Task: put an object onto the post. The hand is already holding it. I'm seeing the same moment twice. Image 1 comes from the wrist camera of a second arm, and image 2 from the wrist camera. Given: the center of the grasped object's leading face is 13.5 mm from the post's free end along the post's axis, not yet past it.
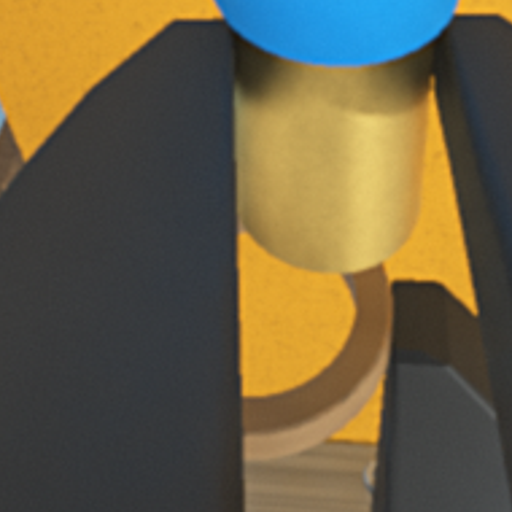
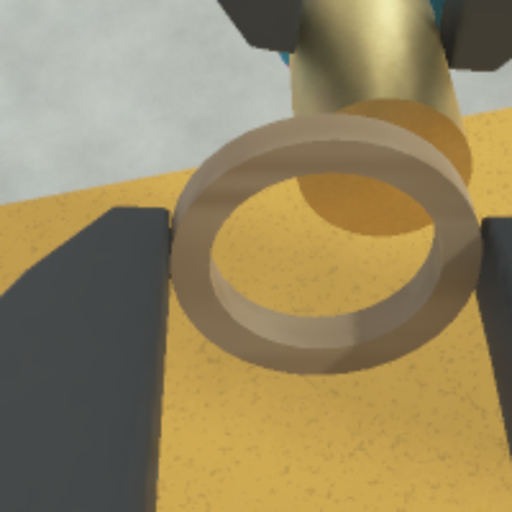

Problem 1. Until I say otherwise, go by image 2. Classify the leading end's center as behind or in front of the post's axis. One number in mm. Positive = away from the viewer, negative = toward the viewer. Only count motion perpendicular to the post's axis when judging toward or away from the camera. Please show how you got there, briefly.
Image 2: leading end at x=321, y=234, post at x=384, y=169
Image 1: leading end at x=250, y=295, post at x=327, y=192
Let g be the gap along the axis, d the offset away from image 2's camera, and s the offset to the right in image 2
s ≈ -7.3 mm
In image 2 it looks 5.3 mm out along the axis: 0.64 g + 0.77 d + 0.03 s = 5.3
In image 1 it looks 10.8 mm out along the axis: 0.64 g - 0.76 d + 0.11 s = 10.8
Solving: g = 13.4 mm, d = -4.0 mm
Answer: -4.0

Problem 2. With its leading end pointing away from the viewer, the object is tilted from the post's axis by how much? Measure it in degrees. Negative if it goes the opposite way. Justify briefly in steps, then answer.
If it were straight, the object would be seen about 42° from end-on
It's seen about 43° from end-on
Its back end leans 43 - 42 = 1° away from the viewer, so its leading end points toward the viewer
Answer: -1

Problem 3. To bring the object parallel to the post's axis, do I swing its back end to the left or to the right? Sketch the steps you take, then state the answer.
Leading end at x=321, y=234
10 mm back along its center line: x=332, y=309
If it were straight, that would be at x=327, y=309
The difference has a component of 4.7 px to the right
At about 10.94 px/mm, that's 4.7 / 10.94 = 0.4 mm
Its back end leans asin(0.4 / 10) = 2° that way, so its leading end points to the left
Answer: left
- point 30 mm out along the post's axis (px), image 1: x=321, y=371
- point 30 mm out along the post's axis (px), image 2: x=420, y=389
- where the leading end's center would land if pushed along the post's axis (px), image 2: x=313, y=148
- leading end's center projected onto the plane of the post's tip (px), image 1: x=249, y=209

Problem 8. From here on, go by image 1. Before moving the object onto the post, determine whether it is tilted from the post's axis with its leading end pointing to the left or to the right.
left

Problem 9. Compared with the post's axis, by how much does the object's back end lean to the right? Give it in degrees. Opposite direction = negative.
+3

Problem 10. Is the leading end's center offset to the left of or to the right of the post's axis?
left
